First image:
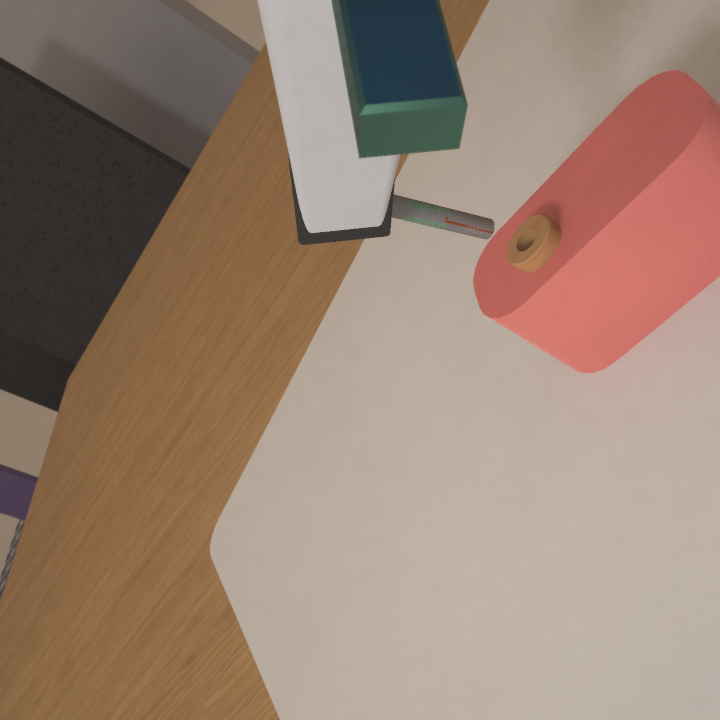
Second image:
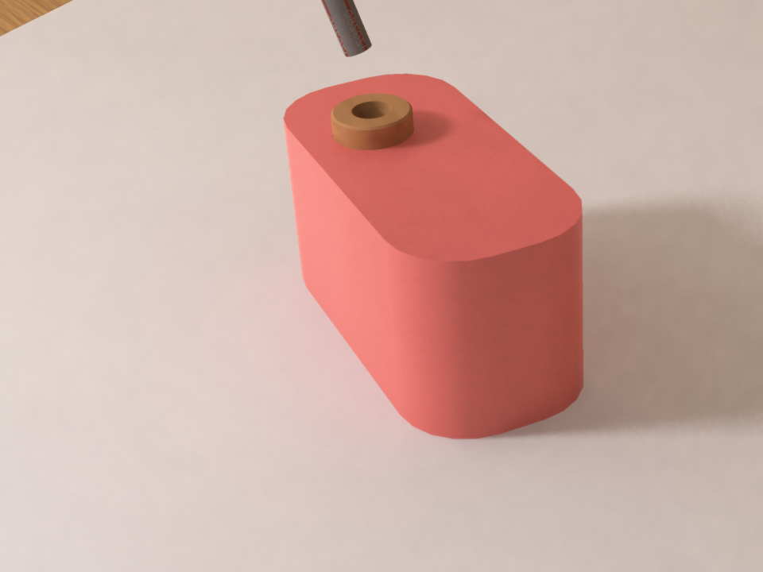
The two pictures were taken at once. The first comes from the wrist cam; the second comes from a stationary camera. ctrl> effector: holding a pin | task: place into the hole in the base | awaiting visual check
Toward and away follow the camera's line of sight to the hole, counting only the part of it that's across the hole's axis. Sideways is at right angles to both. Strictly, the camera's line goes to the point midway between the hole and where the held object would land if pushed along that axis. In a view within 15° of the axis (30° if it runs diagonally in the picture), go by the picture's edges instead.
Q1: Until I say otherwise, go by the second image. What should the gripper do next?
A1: Tilt the pin's rear end 18 degrees right and 7 degrees to the near side, pivoting on its tip. Shift the pin 1.3 mm right and 3.0 mm to the near side. Then slide it straight in.
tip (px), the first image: (487, 229)
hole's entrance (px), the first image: (526, 239)
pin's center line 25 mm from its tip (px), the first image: (398, 207)
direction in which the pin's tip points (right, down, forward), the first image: [0.87, 0.10, 0.48]
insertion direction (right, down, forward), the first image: [0.80, 0.42, 0.42]
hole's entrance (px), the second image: (371, 109)
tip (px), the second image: (358, 50)
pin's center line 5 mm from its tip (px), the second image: (347, 23)
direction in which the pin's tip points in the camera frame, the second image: [0.38, 0.83, 0.40]
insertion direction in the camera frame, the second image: [0.08, 0.85, 0.53]
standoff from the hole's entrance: 9.9 mm
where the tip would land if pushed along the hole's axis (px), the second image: (363, 103)
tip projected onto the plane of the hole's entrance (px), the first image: (517, 249)
